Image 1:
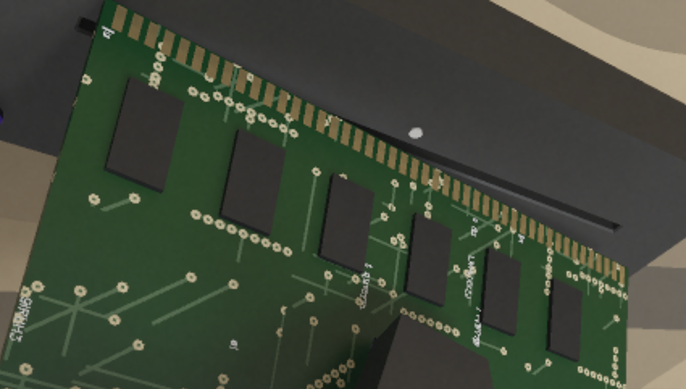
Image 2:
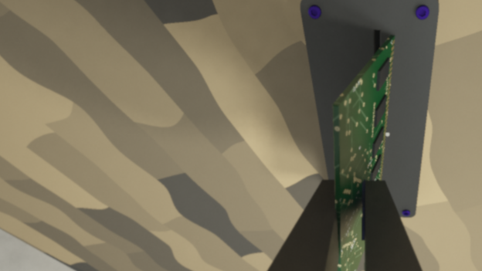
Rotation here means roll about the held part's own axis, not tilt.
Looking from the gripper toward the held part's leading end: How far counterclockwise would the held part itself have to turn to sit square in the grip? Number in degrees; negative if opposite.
1.4
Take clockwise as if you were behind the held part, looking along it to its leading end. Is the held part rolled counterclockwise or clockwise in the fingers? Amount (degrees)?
1.4 degrees clockwise
